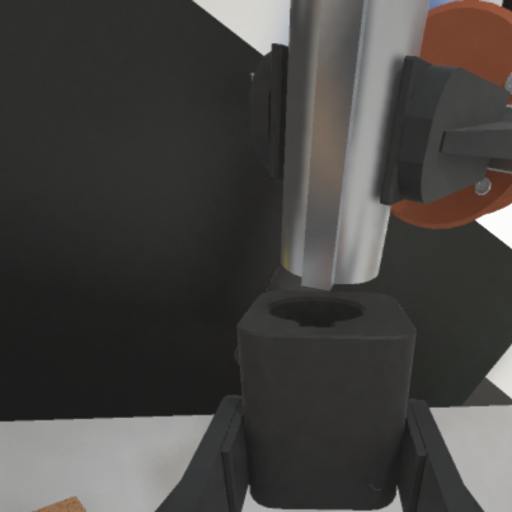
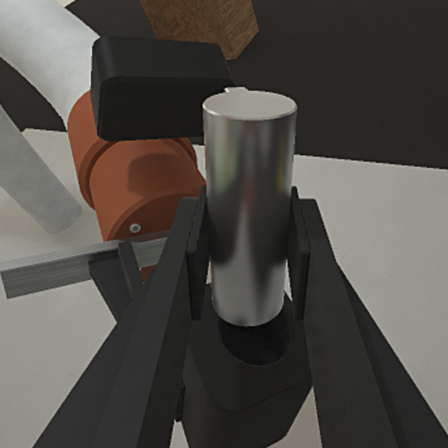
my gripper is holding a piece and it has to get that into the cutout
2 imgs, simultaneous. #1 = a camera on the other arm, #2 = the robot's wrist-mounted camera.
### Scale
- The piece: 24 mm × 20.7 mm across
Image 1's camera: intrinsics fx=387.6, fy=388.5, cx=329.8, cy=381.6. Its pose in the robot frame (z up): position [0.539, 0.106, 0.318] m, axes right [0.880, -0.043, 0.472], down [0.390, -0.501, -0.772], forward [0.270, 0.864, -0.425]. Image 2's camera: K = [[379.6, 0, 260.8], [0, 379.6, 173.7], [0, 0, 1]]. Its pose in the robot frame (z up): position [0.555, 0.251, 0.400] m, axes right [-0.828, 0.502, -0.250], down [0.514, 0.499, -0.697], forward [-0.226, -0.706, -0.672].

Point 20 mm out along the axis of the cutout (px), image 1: [317, 214]

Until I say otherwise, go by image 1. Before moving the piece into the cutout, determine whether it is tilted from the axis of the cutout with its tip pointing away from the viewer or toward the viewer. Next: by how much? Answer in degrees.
11.1° away

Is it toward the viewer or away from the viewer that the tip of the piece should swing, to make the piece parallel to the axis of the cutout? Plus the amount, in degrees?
11.1° toward
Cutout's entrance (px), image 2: [256, 328]
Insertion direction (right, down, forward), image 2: [-0.19, 0.81, 0.56]
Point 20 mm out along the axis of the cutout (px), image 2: [270, 285]
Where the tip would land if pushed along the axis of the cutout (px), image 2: [242, 318]

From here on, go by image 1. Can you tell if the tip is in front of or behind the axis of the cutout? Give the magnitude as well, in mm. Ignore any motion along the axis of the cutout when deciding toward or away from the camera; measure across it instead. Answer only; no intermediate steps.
4 mm in front

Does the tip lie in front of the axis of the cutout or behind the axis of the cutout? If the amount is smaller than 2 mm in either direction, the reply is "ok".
In front
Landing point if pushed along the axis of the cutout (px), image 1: [328, 313]
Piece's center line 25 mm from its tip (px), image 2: [248, 227]
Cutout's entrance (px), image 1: [316, 307]
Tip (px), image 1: [329, 266]

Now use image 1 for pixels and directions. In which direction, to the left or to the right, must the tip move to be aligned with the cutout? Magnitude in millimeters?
3 mm left

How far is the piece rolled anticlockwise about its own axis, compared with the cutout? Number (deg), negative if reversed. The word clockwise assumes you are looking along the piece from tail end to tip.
-10.5

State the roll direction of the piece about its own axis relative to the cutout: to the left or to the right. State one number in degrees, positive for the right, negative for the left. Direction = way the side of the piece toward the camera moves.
-10.5
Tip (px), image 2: [247, 298]
